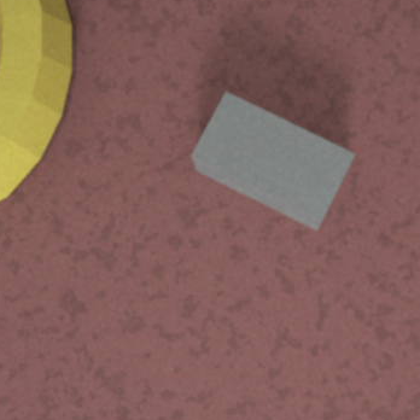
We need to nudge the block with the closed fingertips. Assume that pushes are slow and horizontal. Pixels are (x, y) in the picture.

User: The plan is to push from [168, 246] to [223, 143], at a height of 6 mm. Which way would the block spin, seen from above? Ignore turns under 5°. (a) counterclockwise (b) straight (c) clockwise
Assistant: c
